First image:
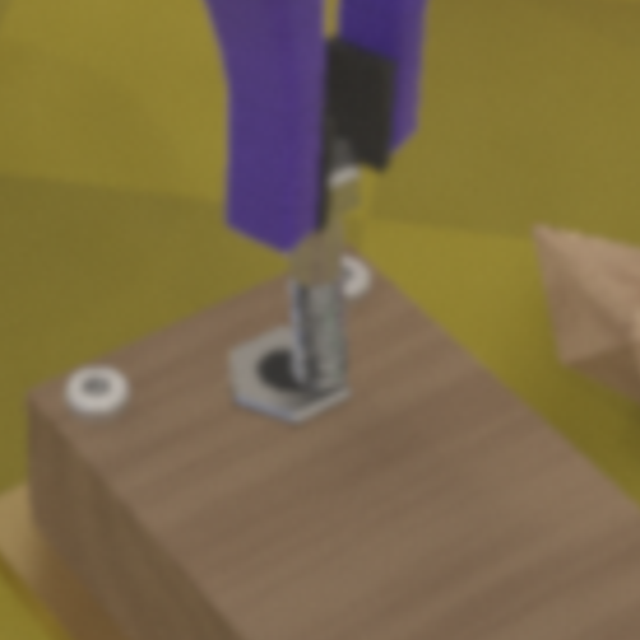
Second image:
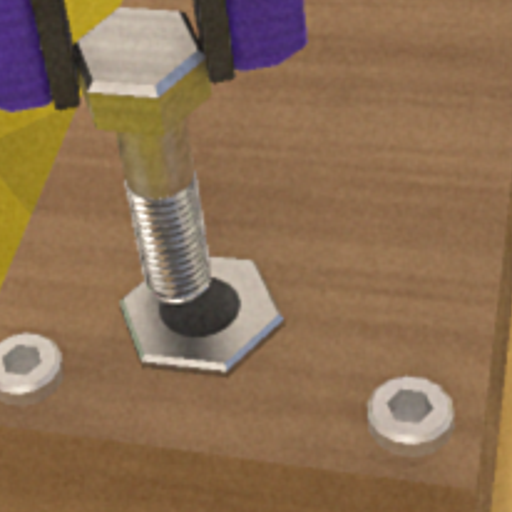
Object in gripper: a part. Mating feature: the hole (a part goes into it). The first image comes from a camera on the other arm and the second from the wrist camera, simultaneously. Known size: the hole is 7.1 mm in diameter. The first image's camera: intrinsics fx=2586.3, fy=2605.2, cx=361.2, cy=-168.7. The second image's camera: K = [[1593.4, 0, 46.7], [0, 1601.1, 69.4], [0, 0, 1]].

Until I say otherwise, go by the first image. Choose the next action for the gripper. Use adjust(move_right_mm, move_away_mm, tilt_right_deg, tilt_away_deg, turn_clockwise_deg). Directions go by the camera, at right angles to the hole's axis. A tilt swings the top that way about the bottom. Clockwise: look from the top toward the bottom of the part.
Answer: adjust(-3.6, 0.6, 4, -3, 0)
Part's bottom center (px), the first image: (321, 372)
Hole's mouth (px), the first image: (288, 369)
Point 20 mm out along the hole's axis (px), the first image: (294, 225)
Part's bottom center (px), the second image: (178, 278)
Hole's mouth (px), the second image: (199, 306)
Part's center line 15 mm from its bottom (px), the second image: (157, 162)
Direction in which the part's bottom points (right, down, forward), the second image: [0.17, 0.72, 0.68]
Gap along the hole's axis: 0.4 mm
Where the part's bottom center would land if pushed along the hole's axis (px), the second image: (178, 281)
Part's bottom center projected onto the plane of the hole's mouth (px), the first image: (321, 375)
